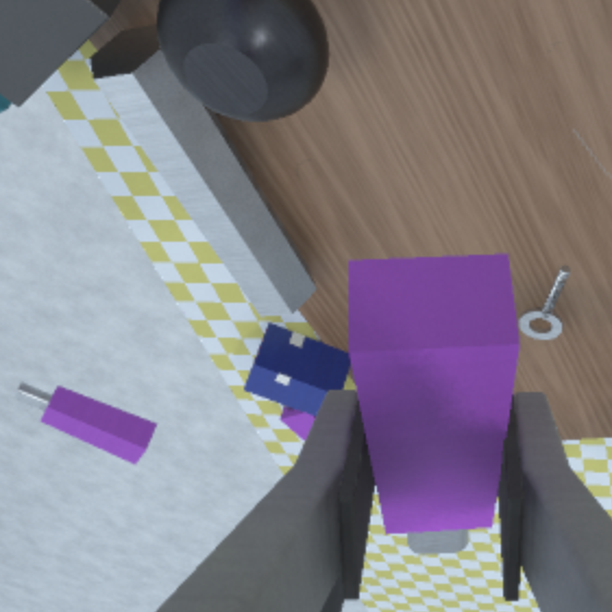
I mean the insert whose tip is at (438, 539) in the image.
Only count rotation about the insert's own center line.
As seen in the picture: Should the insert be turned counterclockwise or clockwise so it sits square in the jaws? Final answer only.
clockwise
